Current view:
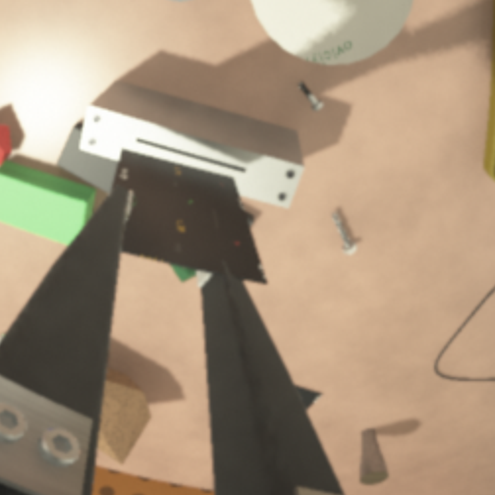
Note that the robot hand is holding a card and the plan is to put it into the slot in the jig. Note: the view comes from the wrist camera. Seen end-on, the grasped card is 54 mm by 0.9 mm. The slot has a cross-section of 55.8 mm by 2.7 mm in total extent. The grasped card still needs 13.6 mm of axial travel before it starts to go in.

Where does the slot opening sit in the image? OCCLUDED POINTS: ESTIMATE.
(190,155)
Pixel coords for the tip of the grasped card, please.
(178,163)
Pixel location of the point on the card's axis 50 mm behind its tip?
(181,213)
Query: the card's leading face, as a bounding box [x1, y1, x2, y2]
[123, 147, 231, 177]
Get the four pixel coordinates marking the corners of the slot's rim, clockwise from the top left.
(136,136), (246,168), (245,173), (135,141)
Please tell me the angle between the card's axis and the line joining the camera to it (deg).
21.6 deg
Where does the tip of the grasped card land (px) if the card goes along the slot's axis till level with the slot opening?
(182,151)
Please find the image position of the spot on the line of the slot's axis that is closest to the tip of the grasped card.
(186,166)
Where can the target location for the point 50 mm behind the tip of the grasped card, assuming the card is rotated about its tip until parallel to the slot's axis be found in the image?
(157,217)
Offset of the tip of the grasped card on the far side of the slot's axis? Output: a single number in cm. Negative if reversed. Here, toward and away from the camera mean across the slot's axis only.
-0.03
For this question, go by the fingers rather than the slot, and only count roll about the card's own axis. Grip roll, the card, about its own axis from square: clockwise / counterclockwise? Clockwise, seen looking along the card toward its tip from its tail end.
counterclockwise
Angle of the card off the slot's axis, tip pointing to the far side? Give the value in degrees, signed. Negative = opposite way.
+5.7
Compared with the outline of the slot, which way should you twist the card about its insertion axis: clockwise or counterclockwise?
Twist it counterclockwise.
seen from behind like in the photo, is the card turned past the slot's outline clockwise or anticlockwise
clockwise
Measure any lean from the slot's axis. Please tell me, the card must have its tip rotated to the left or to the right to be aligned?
To the right.
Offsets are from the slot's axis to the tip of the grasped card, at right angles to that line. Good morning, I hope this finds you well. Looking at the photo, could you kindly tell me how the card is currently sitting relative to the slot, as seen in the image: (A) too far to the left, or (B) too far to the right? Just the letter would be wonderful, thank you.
A
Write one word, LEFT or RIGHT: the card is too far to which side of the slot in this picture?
LEFT
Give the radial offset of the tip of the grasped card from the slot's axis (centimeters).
0.44 cm
